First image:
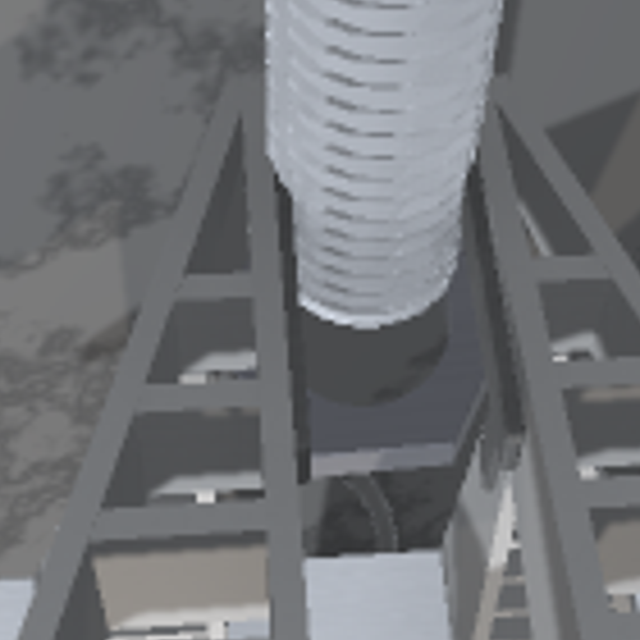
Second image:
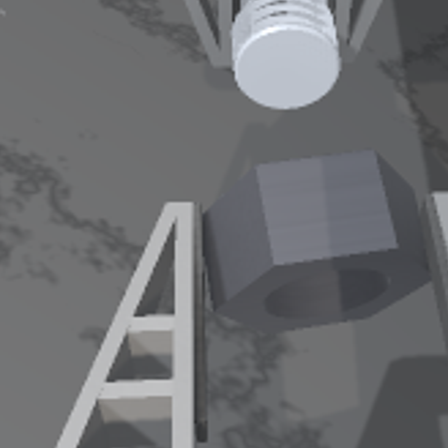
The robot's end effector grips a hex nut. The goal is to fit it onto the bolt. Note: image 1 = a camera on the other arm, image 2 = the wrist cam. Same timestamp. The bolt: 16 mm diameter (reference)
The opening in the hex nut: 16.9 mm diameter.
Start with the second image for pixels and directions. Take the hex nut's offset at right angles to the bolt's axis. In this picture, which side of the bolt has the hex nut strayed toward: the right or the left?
It has strayed toward the right.

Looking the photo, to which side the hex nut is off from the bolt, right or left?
Right

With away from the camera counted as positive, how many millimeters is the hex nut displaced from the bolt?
5.2 mm

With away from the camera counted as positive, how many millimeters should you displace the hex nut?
-5.2 mm

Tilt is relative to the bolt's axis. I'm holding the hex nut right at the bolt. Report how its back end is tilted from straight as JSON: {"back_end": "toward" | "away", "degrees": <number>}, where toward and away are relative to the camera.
{"back_end": "away", "degrees": 17}

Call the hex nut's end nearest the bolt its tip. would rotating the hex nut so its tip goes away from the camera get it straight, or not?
yes
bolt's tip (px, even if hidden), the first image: (363,247)
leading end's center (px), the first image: (362,318)
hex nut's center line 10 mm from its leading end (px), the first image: (367,340)
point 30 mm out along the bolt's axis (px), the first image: (350,410)
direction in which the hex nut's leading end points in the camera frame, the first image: [-0.05, -0.29, -0.96]
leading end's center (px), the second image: (306,201)
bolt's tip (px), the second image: (287,70)
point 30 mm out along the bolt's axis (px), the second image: (304,227)
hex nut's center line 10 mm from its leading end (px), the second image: (321,269)
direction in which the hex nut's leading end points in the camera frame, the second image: [-0.18, -0.92, 0.36]
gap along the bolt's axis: 20.9 mm
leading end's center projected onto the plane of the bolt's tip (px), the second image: (295,97)
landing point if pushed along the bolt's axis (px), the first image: (373,196)

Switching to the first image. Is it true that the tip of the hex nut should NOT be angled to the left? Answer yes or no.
yes

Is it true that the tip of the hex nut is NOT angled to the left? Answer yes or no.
no
